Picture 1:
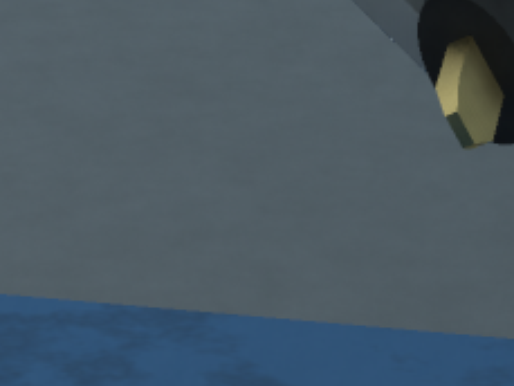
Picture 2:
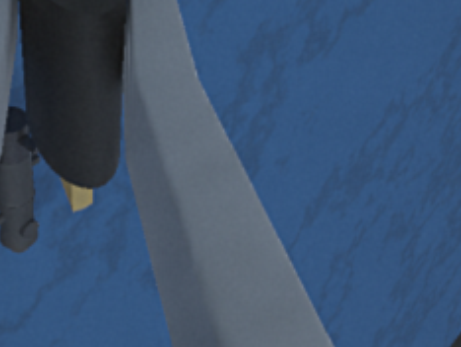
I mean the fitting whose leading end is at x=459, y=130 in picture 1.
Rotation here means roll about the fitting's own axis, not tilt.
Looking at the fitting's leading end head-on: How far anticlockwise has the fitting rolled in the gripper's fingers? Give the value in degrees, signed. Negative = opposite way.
-19.7
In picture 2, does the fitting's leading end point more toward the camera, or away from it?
away
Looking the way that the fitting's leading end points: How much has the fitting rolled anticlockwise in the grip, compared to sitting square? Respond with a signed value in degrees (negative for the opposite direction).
19.7
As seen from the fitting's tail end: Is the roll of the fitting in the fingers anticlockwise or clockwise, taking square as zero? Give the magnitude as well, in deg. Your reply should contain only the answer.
19.7° anticlockwise
